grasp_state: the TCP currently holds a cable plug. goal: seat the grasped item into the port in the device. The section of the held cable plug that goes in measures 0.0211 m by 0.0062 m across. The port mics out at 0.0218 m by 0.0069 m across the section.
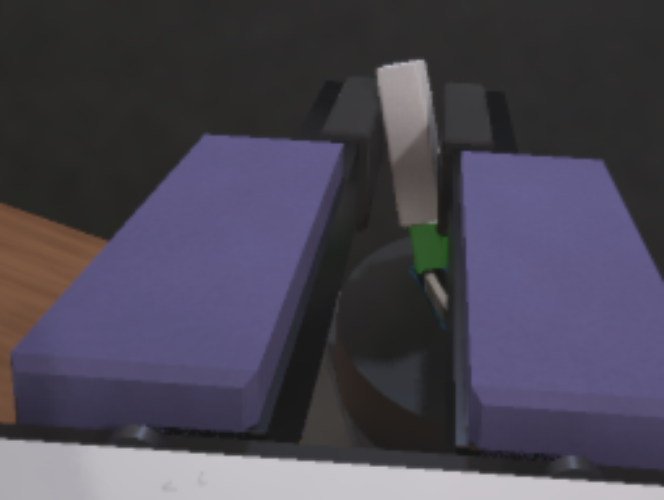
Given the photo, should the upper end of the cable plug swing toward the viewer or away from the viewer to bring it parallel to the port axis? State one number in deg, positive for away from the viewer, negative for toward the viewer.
-17
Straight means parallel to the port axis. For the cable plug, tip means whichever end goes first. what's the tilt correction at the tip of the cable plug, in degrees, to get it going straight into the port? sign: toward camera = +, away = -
-17°
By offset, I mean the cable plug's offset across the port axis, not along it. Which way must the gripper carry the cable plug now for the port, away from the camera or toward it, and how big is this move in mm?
Toward the camera, 3.4 mm.
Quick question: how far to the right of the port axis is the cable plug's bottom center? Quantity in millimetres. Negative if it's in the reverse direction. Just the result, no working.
-2.9
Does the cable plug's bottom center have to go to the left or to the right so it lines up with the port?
right
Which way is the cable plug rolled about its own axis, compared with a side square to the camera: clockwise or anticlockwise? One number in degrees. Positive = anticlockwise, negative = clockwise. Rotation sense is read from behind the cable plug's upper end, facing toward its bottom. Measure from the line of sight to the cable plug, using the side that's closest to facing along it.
-5
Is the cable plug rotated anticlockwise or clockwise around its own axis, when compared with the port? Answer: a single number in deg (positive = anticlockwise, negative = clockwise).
-22
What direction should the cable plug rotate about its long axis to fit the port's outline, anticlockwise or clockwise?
anticlockwise
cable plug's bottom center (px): [432, 254]
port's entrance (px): [443, 294]
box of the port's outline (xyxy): [411, 262, 478, 330]
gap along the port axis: 7.0 mm
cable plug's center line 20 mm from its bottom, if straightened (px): [439, 170]
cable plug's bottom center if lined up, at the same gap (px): [445, 265]
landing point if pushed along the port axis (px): [430, 282]
